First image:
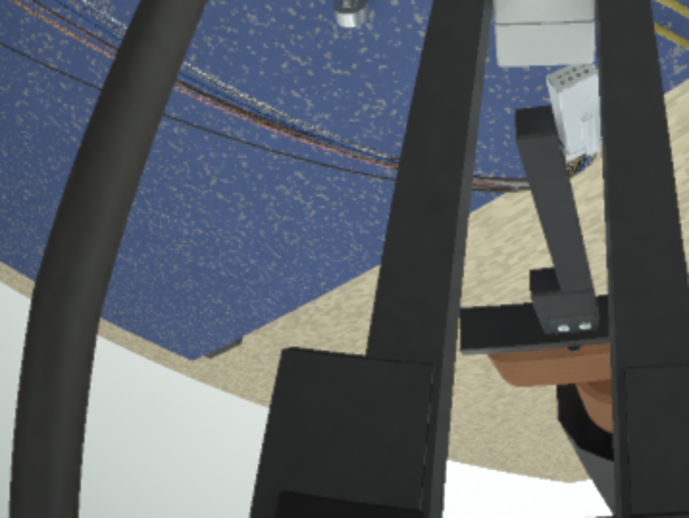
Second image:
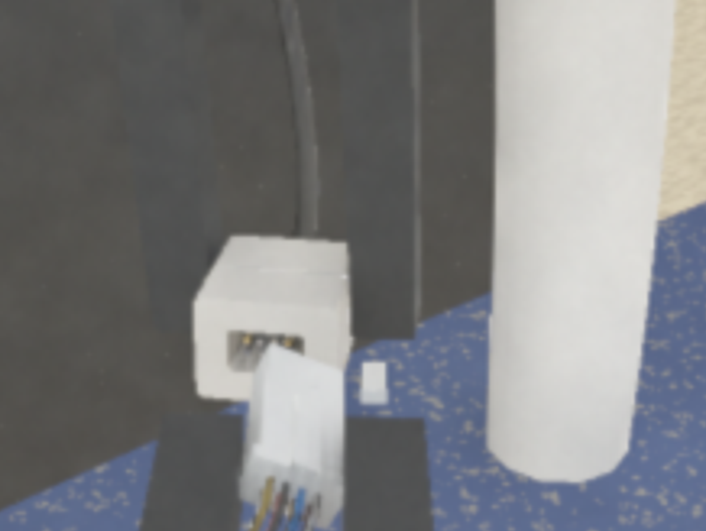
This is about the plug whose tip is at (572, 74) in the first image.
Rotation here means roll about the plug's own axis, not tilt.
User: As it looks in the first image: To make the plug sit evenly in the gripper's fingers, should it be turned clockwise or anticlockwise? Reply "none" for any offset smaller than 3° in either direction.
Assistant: clockwise
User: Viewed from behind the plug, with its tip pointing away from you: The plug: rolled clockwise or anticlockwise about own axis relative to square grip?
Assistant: clockwise
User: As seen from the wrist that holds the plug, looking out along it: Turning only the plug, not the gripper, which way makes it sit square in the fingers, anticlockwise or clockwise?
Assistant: anticlockwise
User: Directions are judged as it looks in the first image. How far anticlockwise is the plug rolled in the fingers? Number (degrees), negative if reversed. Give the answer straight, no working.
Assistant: +24
